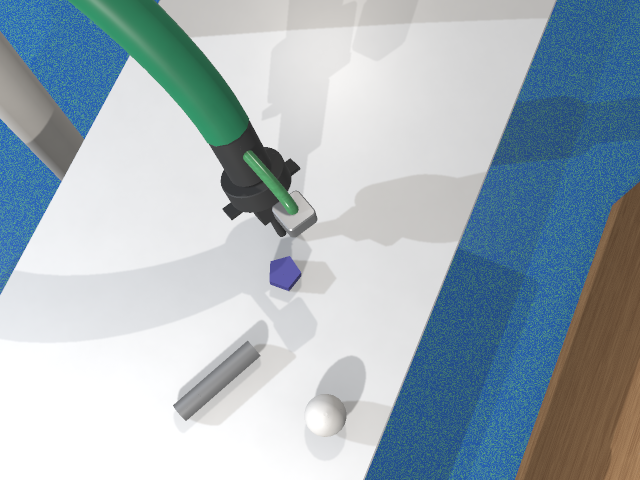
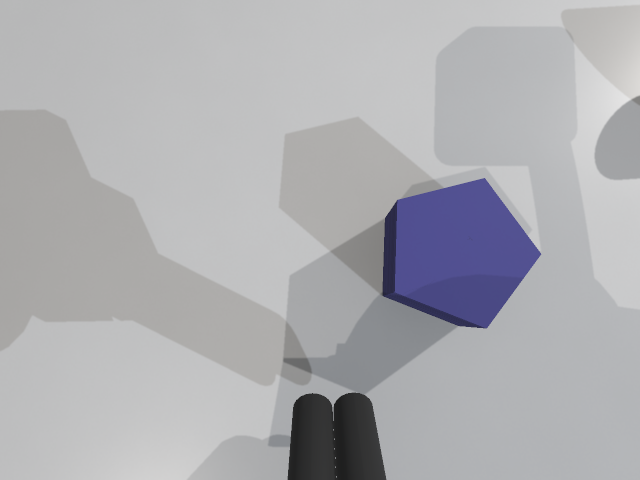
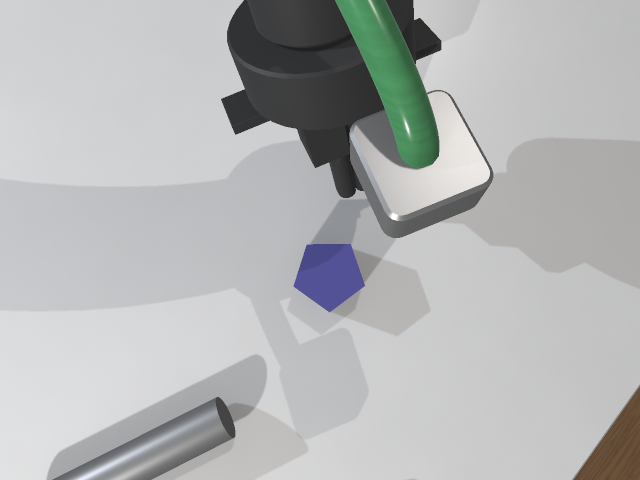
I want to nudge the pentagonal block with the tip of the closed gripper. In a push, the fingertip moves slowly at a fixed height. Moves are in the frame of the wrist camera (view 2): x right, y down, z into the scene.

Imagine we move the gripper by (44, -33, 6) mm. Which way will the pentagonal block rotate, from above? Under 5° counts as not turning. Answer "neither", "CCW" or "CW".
CCW

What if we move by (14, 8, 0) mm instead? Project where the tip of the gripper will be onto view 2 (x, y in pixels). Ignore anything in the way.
(382, 439)
